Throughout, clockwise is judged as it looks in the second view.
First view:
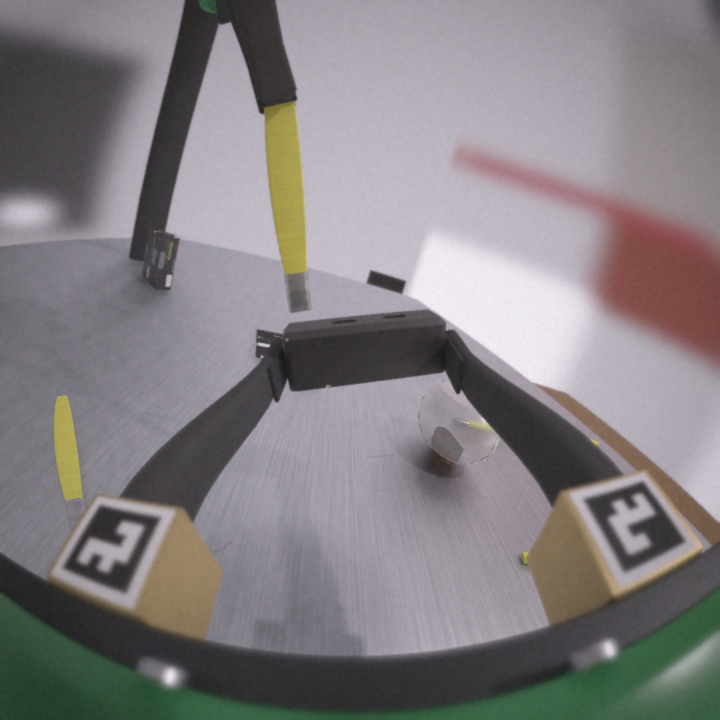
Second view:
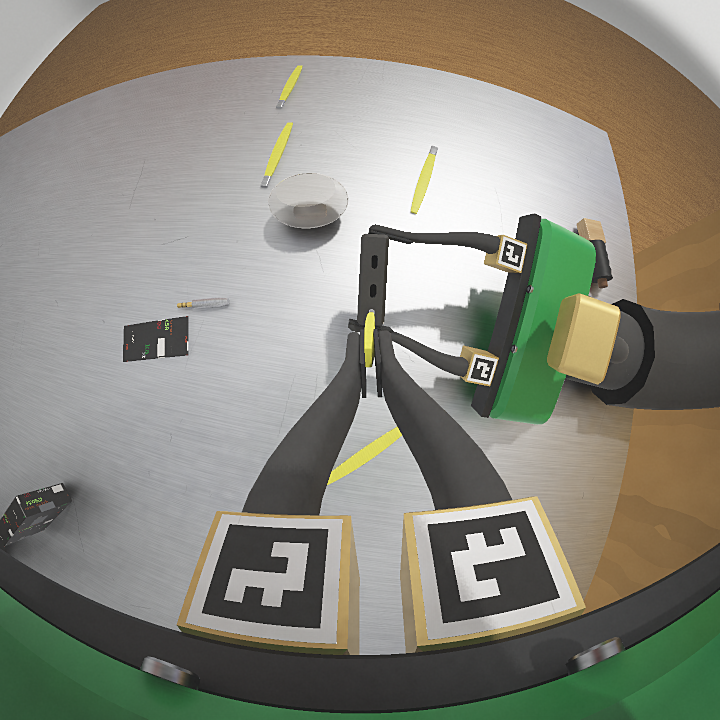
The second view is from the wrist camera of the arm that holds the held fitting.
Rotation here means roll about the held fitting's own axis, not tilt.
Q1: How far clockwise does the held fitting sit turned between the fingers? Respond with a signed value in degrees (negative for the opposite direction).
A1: -0.1
